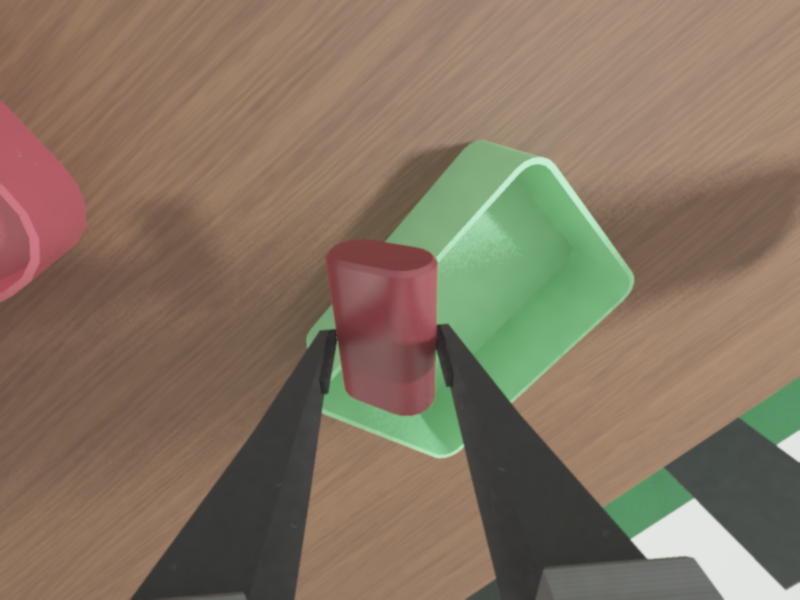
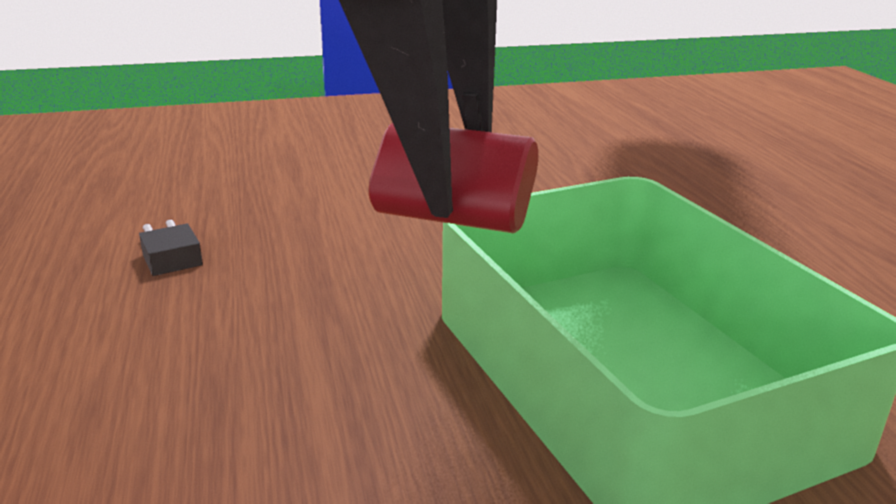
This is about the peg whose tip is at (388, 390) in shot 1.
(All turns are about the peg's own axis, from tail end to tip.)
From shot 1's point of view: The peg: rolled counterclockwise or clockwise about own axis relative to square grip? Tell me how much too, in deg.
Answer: Clockwise, 31 degrees

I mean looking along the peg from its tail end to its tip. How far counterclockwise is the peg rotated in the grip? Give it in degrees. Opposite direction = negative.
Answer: -31
